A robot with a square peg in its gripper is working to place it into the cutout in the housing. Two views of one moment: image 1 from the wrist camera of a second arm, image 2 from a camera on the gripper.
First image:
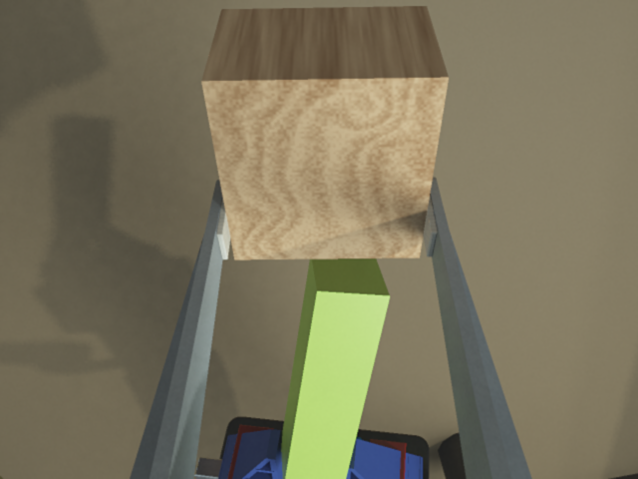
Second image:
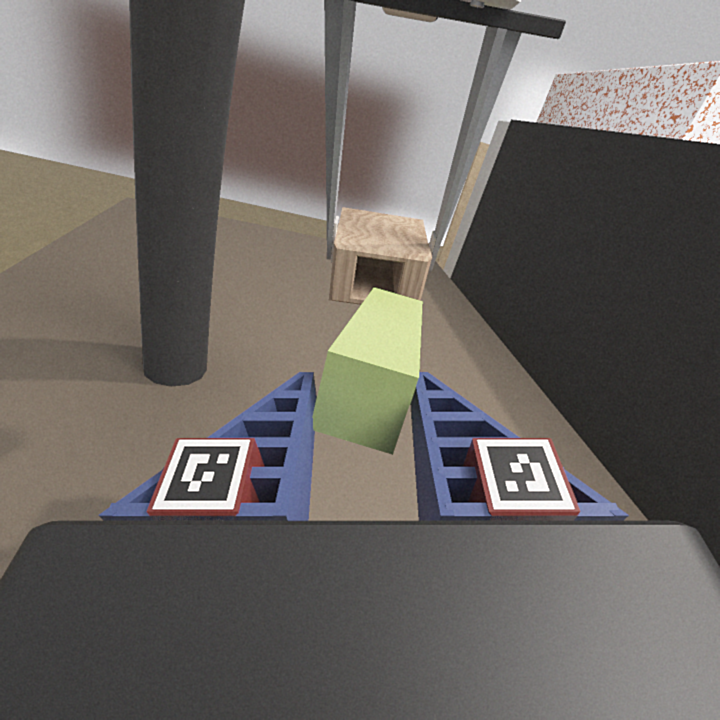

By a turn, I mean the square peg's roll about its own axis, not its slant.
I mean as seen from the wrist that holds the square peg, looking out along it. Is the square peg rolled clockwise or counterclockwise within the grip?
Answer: clockwise

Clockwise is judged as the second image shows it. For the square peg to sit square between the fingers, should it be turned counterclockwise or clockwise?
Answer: counterclockwise

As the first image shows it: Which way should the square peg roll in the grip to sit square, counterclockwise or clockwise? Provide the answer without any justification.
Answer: clockwise

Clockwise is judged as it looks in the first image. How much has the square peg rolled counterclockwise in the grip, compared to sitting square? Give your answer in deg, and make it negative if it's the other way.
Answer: 14
